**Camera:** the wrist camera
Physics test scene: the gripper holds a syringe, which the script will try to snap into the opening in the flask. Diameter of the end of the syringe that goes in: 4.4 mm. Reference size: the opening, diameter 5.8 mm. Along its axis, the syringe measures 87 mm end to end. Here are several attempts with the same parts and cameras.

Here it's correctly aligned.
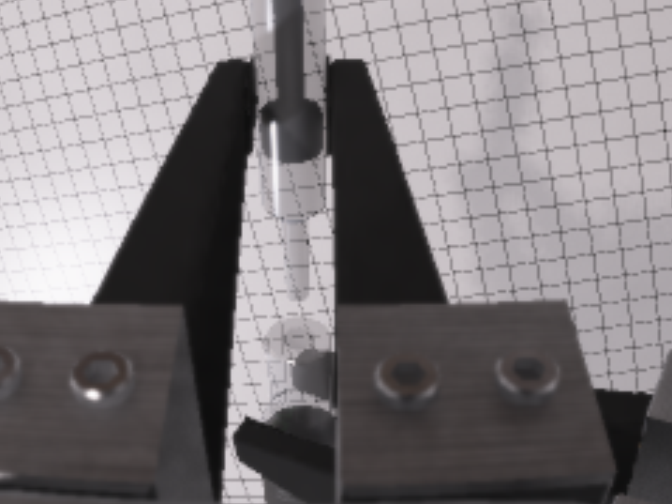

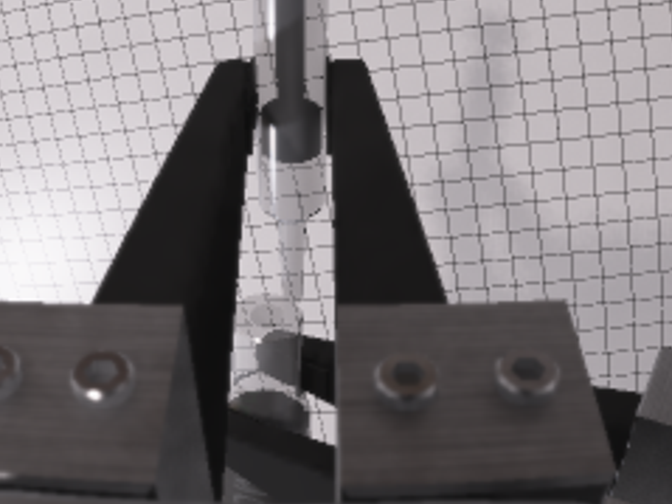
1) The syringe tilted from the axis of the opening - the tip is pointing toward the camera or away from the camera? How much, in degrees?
1 degree toward
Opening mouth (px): (267, 315)
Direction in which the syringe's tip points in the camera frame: [-0.01, 0.87, 0.50]

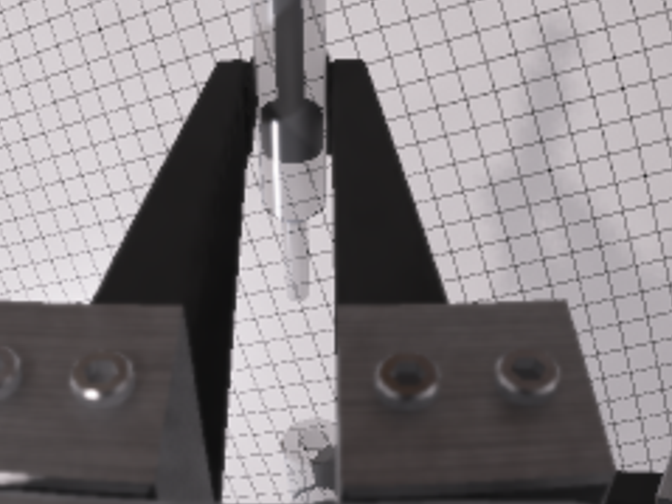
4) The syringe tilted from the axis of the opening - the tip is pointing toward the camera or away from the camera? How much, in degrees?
5 degrees away
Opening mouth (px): (313, 439)
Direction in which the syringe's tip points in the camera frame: [0.01, 0.86, 0.51]
